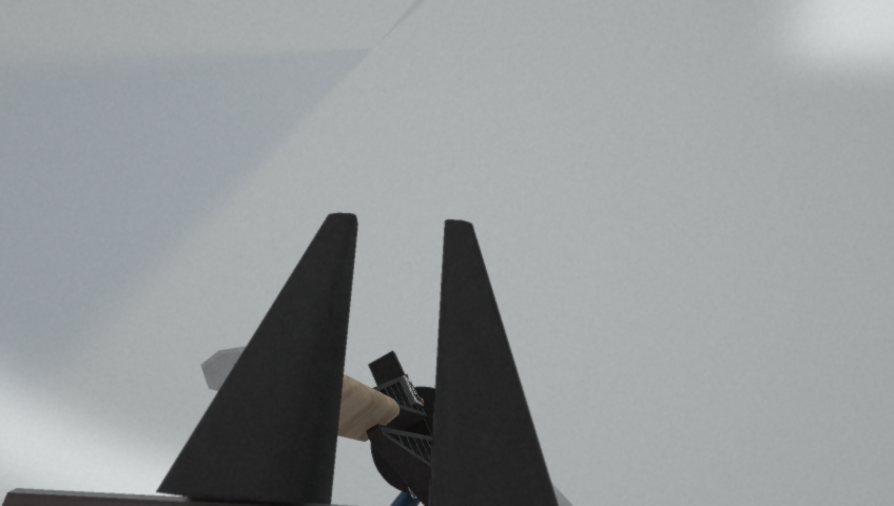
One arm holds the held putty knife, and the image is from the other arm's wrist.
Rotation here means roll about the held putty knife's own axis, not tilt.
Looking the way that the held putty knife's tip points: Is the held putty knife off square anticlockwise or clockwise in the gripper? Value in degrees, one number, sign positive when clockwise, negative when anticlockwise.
10
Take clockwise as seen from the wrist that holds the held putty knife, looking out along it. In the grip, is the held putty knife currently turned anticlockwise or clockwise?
Clockwise
